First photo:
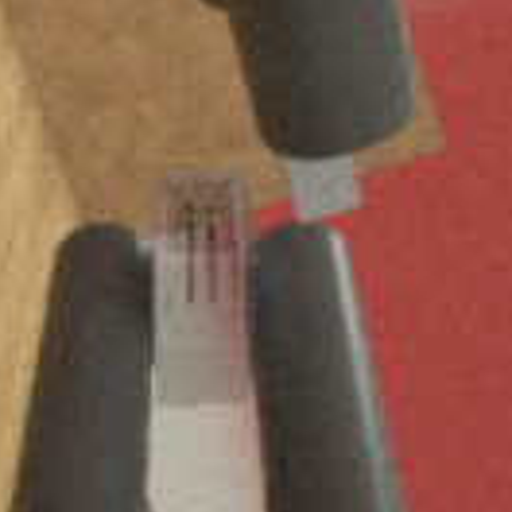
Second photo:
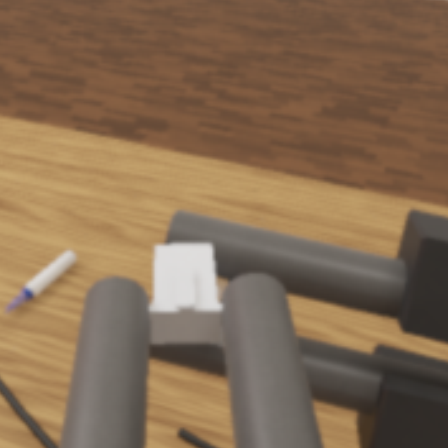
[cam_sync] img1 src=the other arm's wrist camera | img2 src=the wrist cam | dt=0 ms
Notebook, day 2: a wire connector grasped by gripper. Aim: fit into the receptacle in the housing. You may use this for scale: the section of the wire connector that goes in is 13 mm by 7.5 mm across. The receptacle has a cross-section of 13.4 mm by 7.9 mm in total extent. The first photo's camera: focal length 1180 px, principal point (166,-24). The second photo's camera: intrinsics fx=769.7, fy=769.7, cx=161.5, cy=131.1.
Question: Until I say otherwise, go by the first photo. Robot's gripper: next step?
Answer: Swing the wire connector's rear end 12 degrees right and 6 degrees to the far side, pivoting on its leading end. Roll it 11 degrees clockwise, as seen from its rear end. Shift the wire connector 13.9 mm left and 5.8 mm to the near side. Then slide it straight in.
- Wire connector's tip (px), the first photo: (315,180)
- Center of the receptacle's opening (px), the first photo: (200,214)
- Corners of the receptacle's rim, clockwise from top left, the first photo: (167,180), (230,179), (236,251), (168,252)
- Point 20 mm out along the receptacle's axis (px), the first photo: (199,75)
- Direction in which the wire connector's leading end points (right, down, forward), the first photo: [0.24, 0.81, 0.54]
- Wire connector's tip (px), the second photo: (183,257)
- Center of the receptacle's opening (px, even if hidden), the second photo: (192,316)
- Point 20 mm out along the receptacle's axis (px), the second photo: (190,353)
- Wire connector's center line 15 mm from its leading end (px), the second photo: (185,295)
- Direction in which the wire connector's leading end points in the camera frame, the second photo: [0.01, -0.39, 0.92]
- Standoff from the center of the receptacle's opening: 1.2 mm
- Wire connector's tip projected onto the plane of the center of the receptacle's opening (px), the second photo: (183,256)
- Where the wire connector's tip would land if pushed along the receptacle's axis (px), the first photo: (314,188)
